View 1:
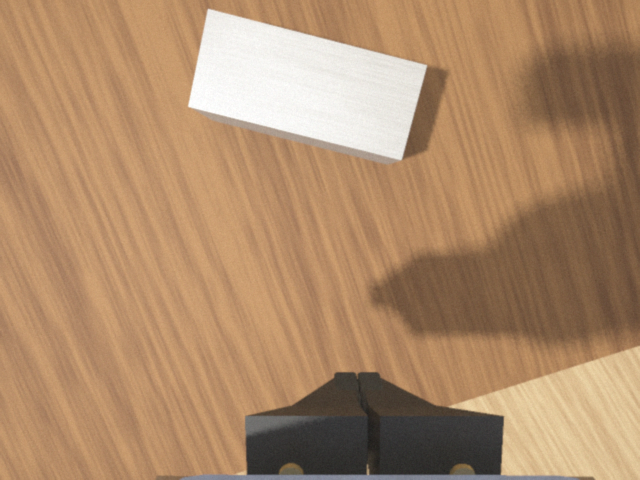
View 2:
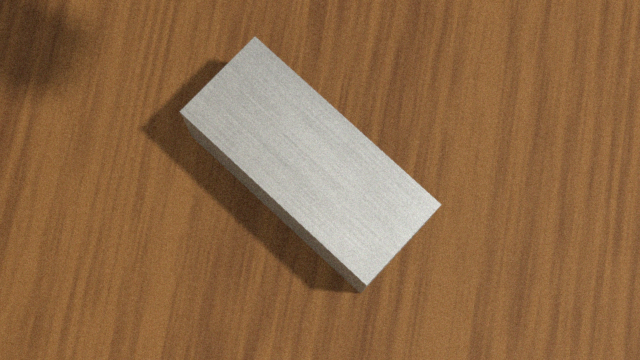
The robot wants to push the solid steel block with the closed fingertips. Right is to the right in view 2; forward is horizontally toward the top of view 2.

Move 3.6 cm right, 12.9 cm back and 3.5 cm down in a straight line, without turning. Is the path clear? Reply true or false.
true
